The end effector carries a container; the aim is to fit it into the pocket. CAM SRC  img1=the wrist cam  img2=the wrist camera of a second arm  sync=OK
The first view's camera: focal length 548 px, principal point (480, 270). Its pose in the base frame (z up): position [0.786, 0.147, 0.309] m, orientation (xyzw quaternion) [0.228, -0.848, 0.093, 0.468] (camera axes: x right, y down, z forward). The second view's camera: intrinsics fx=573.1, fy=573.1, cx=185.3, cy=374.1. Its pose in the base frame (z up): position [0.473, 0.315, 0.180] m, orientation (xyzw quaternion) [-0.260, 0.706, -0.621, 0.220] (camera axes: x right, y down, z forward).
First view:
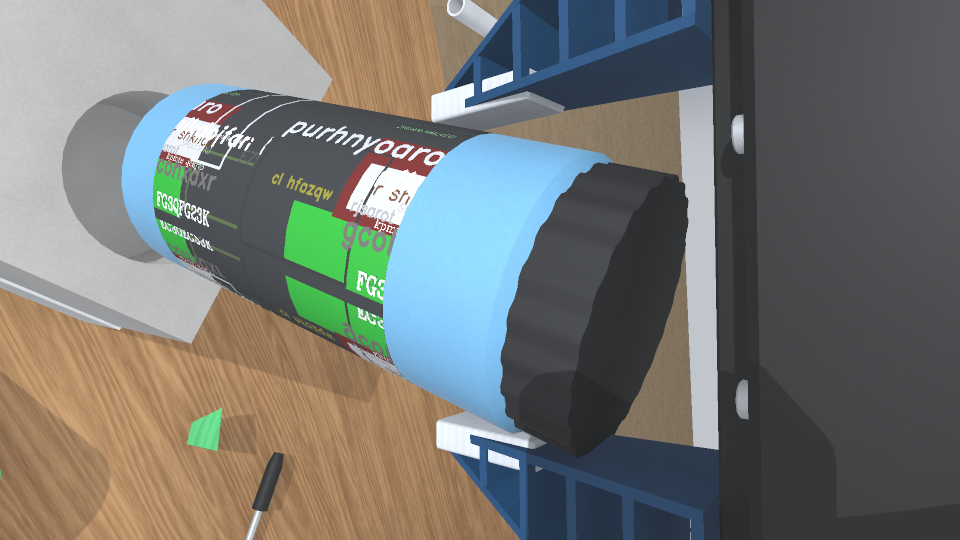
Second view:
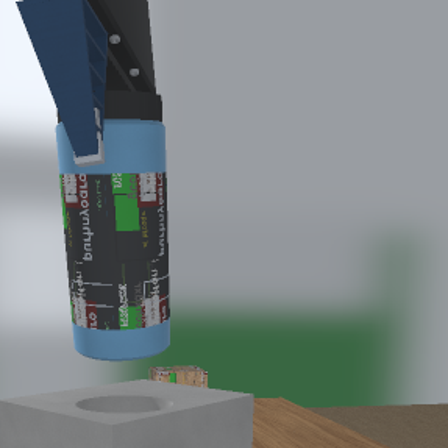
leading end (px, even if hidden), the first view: (218, 179)
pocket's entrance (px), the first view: (162, 179)
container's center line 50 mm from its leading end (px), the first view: (332, 217)
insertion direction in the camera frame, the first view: [-0.84, -0.06, 0.54]
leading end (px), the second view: (122, 346)
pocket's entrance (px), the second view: (124, 403)
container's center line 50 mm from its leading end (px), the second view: (118, 258)
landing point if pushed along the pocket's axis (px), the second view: (122, 403)
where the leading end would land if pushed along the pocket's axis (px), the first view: (160, 182)
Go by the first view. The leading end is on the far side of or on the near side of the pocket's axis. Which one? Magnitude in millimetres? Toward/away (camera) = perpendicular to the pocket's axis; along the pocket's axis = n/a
near side, 0.9 mm
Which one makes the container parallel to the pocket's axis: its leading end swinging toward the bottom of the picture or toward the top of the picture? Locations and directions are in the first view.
down
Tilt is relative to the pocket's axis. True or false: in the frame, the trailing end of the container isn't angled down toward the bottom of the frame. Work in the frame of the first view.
False
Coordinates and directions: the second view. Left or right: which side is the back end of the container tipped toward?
Left
